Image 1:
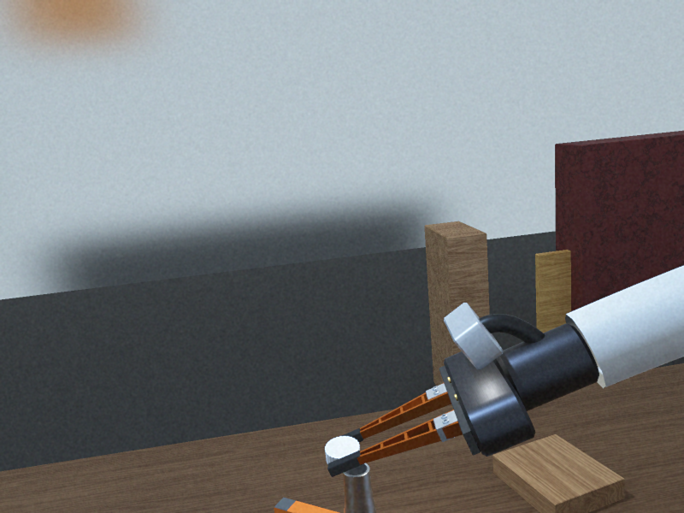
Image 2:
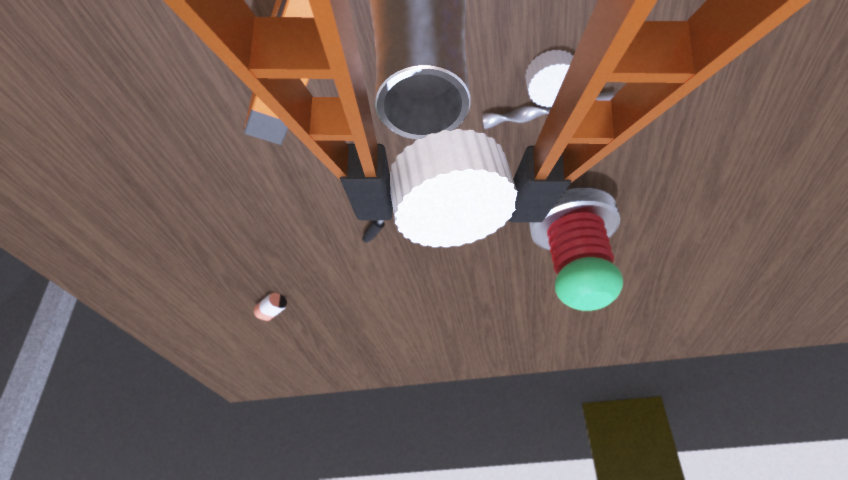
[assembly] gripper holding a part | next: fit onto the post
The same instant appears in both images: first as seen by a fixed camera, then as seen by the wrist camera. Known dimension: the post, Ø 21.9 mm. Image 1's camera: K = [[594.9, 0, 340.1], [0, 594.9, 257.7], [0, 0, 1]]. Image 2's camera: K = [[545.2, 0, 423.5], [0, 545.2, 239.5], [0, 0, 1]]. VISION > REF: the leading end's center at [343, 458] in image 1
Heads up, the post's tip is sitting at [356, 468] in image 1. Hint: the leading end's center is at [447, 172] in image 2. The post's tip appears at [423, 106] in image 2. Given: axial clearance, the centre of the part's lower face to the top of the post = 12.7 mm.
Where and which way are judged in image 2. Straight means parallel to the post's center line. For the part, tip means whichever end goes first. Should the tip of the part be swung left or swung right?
It should be swung right.

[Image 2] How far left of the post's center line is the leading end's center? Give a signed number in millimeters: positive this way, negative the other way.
-4.6

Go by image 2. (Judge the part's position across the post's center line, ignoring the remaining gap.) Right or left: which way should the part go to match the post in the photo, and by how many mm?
Left, 4.6 mm

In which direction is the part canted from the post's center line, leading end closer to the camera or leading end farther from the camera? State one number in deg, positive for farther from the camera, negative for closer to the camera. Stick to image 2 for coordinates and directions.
-1

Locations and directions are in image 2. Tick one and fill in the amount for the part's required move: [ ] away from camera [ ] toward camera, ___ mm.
Toward camera, 9.0 mm

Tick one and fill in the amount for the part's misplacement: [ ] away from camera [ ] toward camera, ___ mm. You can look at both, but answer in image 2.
Away from camera, 9.0 mm

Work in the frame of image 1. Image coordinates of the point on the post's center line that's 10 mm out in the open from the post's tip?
[354, 457]

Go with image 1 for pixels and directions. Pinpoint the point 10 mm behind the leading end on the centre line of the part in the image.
[342, 448]

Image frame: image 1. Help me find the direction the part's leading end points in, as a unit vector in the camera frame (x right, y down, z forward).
[0.10, 0.93, 0.35]

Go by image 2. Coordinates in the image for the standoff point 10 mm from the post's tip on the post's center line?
[424, 137]

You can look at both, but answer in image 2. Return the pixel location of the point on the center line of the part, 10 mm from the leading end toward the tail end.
[455, 207]

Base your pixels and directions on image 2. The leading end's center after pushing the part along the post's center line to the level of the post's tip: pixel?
[444, 133]

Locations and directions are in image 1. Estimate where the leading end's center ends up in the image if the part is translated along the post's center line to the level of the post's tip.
[345, 473]
